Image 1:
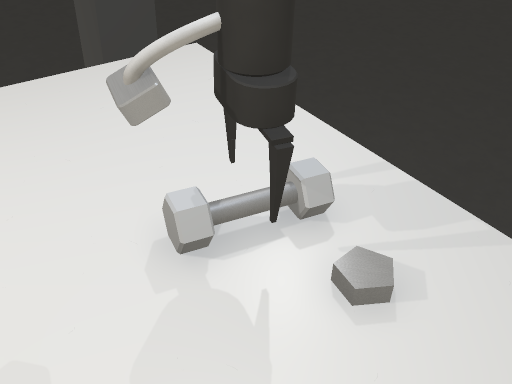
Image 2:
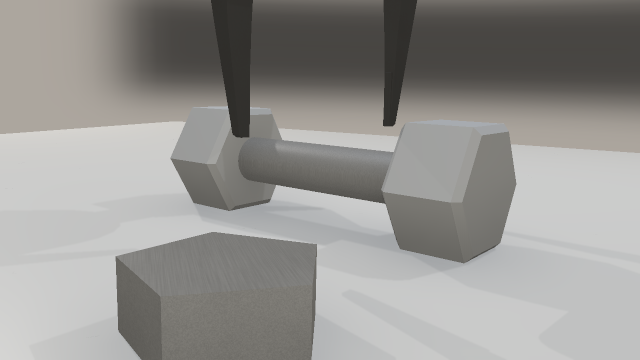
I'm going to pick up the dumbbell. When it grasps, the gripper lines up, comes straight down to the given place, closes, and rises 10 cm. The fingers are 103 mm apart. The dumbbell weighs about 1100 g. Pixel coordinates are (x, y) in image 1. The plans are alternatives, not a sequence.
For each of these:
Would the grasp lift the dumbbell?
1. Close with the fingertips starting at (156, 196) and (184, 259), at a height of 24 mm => No
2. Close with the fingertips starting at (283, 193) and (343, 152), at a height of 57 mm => No
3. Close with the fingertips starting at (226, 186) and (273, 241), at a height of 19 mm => Yes
